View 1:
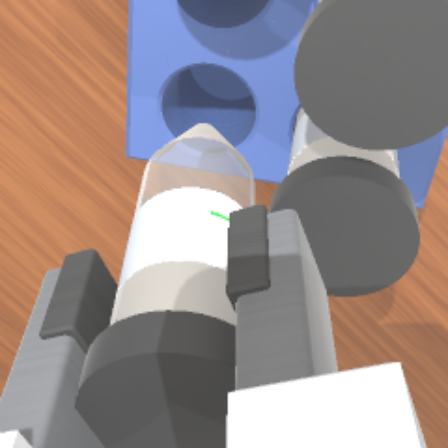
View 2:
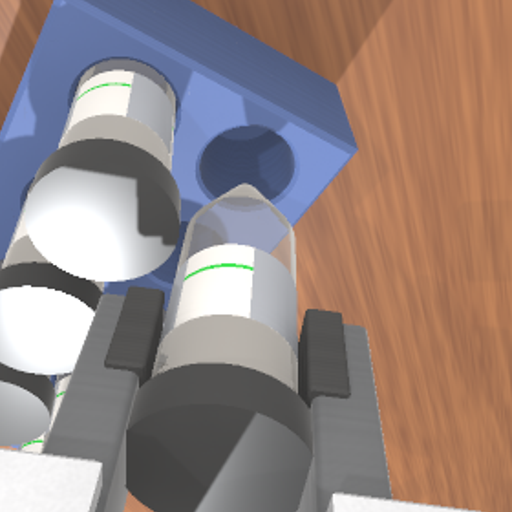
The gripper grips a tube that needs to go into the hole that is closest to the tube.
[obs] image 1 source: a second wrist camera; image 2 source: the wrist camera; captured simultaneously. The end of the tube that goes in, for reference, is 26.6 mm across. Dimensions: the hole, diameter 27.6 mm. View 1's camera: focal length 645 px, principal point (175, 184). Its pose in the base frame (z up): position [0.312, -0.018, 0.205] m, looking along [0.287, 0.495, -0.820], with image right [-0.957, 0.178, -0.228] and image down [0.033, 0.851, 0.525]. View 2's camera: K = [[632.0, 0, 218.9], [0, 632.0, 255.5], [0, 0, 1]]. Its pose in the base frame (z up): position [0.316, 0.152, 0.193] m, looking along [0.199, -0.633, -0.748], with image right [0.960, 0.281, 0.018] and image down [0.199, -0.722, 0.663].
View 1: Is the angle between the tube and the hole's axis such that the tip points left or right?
left

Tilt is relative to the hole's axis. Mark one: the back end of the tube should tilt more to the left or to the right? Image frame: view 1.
left

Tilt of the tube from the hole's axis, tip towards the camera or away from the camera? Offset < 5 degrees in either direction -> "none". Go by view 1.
none
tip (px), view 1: (203, 133)
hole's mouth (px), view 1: (207, 112)
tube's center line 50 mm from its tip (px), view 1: (190, 258)
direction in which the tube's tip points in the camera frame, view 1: [0.09, -0.58, 0.81]
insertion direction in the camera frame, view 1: [0.23, -0.52, 0.82]
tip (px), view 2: (245, 194)
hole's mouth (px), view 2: (247, 170)
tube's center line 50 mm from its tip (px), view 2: (232, 315)
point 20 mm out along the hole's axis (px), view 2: (251, 213)
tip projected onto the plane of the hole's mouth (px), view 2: (243, 168)
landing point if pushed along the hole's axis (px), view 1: (212, 113)
